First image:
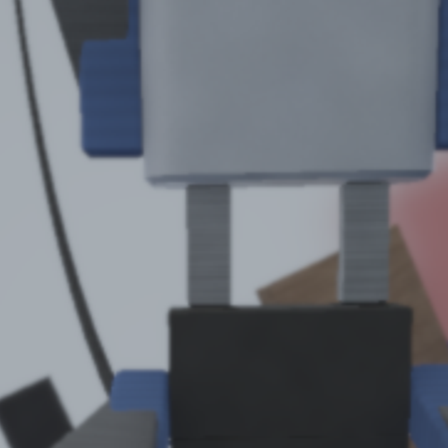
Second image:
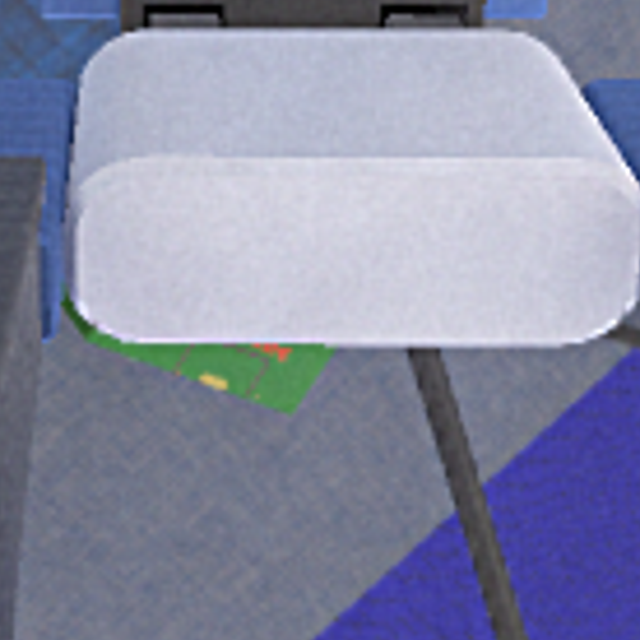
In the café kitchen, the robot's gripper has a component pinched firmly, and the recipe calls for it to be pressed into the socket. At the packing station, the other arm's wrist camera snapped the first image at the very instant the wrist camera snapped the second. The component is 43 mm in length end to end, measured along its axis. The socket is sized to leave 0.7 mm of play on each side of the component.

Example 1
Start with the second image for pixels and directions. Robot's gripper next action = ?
It's lined up and straight, so push it straight in.
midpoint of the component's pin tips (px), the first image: (285,305)
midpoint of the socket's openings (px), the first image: (285,306)
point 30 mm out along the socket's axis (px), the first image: (286,90)
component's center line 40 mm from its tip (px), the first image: (286,13)
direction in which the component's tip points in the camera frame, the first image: [0.02, 0.99, 0.16]
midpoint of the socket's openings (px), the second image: (302,32)
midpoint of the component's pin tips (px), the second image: (302,33)
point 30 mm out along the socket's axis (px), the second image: (336,175)
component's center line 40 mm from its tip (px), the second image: (352,241)
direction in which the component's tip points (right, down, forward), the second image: [0.02, -0.38, 0.93]
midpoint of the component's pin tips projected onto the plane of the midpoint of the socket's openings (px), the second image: (302,32)
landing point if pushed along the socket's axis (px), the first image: (285,306)
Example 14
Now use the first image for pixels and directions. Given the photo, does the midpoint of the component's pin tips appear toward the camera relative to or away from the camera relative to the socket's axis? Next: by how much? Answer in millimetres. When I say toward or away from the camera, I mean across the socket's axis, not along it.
0.0 mm
